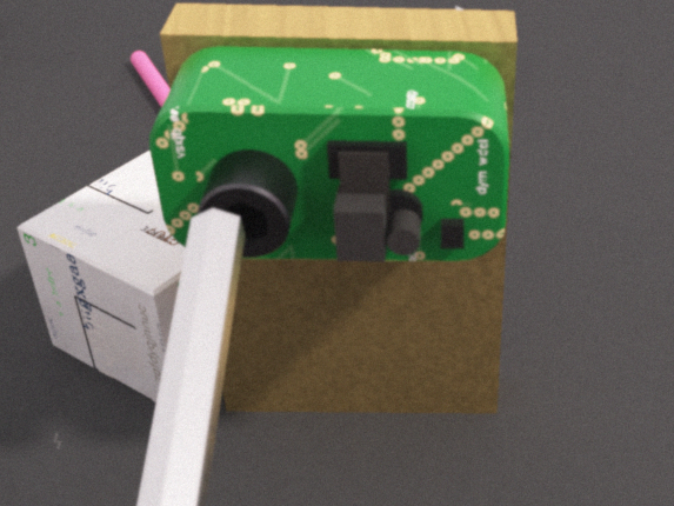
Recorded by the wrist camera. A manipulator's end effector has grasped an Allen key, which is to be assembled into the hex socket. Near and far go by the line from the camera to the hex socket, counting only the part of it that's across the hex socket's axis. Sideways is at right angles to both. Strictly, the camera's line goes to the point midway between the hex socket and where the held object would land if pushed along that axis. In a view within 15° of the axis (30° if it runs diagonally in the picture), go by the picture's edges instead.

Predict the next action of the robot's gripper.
Tilt the Allen key's rear end 6.1° to the left and 12.7° nearer to the camera, pivoting on its tip. Turn it 2.2° clockwise, as seen from its rear end. Shift the Allen key 2.6 mm to the right and 7.5 mm further from the camera. Then slide it straight in.
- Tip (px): [218, 223]
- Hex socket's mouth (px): [243, 223]
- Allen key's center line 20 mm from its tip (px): [192, 381]
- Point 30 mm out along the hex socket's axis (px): [191, 401]
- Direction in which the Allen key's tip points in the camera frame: [-0.04, -0.78, 0.62]
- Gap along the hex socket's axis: 11.0 mm
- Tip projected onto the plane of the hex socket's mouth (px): [236, 169]
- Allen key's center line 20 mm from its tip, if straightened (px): [178, 349]
